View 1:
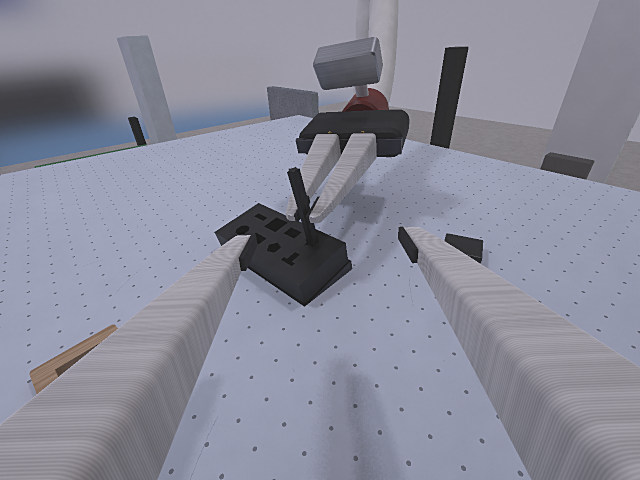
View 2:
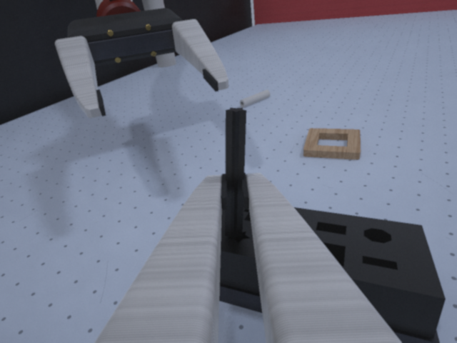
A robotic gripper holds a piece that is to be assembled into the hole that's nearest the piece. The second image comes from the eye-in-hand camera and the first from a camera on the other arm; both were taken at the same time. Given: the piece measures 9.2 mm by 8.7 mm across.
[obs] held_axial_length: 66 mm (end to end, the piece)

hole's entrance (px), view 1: (310, 241)
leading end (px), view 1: (313, 242)
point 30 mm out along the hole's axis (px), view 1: (304, 212)
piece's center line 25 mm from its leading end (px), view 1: (306, 217)
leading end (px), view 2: (233, 234)
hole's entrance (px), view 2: (238, 235)
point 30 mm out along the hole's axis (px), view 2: (236, 184)
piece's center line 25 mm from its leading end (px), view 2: (234, 192)
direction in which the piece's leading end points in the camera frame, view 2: [0.00, 0.91, 0.42]
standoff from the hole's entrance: 0.5 mm
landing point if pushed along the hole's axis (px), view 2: (233, 235)
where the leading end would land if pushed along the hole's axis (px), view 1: (313, 243)

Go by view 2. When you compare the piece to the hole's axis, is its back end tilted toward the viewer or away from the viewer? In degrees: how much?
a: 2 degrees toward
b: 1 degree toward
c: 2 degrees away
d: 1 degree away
a

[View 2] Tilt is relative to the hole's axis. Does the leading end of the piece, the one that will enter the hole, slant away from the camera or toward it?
away

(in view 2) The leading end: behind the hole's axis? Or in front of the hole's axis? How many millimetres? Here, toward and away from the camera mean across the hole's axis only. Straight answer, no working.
1.1 mm behind

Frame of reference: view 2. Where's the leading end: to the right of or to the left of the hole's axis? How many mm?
2.6 mm left

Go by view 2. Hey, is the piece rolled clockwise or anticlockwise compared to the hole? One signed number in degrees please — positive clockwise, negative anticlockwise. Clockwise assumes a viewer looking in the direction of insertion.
-1

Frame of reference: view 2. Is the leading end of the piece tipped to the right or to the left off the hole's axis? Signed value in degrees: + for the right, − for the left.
-3

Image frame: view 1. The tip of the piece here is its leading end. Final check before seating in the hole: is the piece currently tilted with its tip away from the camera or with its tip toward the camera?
It is tilted with its tip 3° toward the camera.

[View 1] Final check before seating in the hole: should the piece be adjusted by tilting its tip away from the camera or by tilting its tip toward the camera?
It should be adjusted by tilting its tip 3° away from the camera.
